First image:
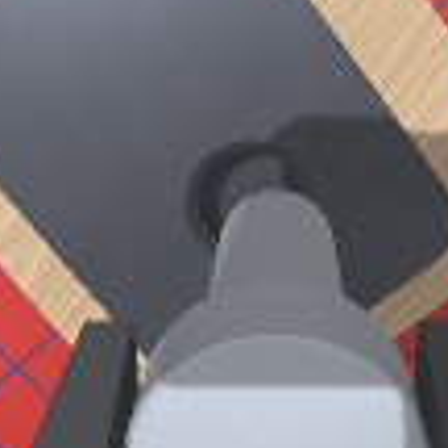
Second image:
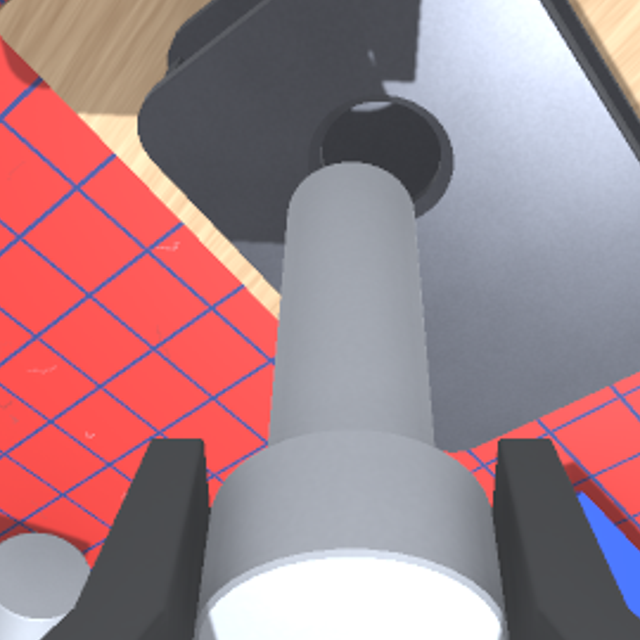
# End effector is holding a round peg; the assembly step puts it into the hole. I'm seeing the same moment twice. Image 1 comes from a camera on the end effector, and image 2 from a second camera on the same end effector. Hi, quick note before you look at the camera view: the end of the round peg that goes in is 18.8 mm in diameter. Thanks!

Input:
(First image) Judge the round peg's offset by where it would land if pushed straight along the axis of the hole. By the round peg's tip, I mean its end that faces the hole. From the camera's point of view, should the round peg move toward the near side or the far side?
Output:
Toward the near side.
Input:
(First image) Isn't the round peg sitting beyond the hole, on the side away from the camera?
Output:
Yes
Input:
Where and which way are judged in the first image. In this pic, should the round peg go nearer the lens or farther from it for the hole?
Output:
Nearer
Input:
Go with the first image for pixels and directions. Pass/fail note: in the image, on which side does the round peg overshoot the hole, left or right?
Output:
Right
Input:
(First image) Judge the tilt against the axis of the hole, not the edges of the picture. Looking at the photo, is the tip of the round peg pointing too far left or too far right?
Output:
It's pointing too far right.
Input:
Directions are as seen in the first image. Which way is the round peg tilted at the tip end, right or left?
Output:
Right
